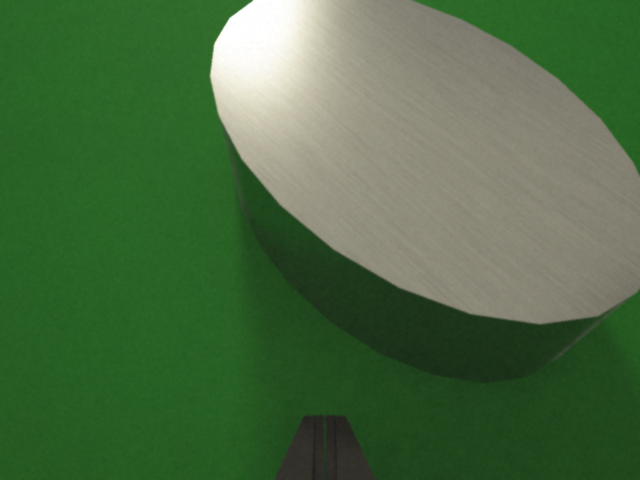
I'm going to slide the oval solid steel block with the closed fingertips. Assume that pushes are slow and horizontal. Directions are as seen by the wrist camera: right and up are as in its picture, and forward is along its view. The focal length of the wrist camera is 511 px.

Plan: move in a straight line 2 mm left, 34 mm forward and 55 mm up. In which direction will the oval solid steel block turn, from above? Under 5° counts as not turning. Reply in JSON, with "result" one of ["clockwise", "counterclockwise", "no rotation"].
{"result": "clockwise"}
